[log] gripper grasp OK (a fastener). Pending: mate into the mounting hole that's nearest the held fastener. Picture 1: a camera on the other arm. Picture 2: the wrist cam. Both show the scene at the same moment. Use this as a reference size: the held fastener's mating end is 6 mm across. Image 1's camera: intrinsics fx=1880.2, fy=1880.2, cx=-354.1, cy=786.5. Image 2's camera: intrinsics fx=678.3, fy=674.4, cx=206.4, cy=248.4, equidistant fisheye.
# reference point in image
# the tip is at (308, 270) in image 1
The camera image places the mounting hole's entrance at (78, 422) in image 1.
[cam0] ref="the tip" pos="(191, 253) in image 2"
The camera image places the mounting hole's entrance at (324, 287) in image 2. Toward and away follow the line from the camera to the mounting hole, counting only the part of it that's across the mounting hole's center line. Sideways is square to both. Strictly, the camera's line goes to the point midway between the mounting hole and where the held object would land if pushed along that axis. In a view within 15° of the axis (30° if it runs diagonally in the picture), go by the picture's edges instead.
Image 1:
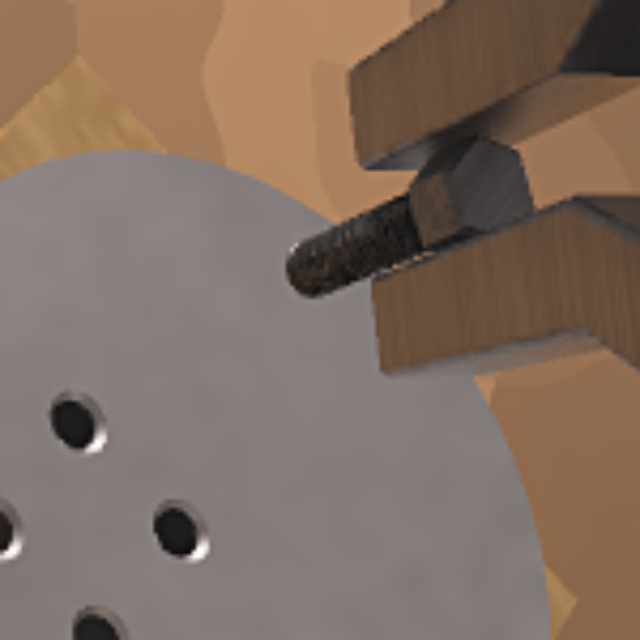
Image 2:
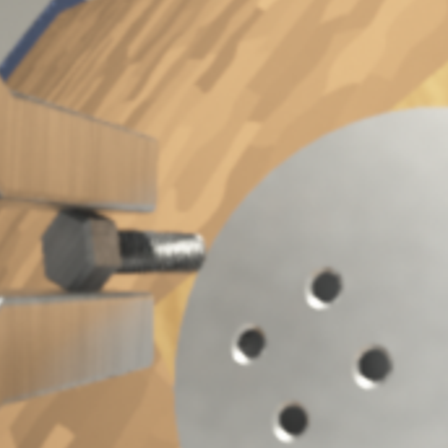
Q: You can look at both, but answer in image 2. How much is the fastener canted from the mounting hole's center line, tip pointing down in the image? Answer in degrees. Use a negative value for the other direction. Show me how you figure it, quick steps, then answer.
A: Tip at (191, 253)
20 mm back along its center line: (88, 250)
If it were straight, that would be at (98, 223)
The difference has a component of 28.8 px down in the image
At about 8.11 px/mm, that's 28.8 / 8.11 = 3.6 mm
Its rear end leans asin(3.6 / 20) = 10° that way, so its tip points up in the image
Final answer: -10
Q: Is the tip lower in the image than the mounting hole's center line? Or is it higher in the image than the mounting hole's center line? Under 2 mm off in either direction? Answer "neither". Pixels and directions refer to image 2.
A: neither
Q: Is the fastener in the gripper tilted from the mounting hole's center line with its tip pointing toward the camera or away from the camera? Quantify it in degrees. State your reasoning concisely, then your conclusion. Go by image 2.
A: If it were straight, the fastener would be seen about 37° from end-on
It's seen about 39° from end-on
Its rear end leans 39 - 37 = 2° away from the camera, so its tip points toward the camera
Final answer: Toward, 2°
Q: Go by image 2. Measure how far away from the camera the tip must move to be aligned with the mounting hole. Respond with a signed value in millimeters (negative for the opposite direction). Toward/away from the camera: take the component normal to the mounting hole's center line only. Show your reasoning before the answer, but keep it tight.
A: Image 2: tip at (191, 253), mounting hole at (324, 287)
Image 1: tip at (308, 270), mounting hole at (78, 422)
Let g be the gap along the axis, d the offset away from image 2's camera, and s the offset downward in image 2
s ≈ 1.5 mm
In image 2 it looks 19.6 mm out along the axis: 0.43 g + 0.9 d - 0.01 s = 19.6
In image 1 it looks 26.4 mm out along the axis: 0.67 g - 0.57 d - 0.47 s = 26.4
Solving: g = 41.9 mm, d = 1.8 mm
Final answer: -1.8
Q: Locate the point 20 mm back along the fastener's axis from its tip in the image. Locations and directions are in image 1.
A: (458, 204)
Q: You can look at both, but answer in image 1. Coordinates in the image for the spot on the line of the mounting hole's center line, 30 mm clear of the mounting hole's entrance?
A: (244, 313)
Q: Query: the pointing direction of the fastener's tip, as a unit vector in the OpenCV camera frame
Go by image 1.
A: [-0.35, 0.04, 0.94]
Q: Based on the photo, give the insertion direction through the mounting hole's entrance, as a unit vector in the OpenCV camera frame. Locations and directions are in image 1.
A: [-0.38, 0.21, 0.90]
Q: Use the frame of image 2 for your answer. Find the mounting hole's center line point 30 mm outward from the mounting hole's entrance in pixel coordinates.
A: (247, 261)
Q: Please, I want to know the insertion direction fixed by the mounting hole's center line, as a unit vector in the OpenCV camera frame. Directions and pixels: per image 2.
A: [0.55, 0.19, 0.81]
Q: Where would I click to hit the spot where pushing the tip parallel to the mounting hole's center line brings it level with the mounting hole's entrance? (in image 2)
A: (313, 291)
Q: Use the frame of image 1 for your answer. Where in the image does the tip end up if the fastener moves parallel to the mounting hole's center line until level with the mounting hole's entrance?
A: (65, 430)
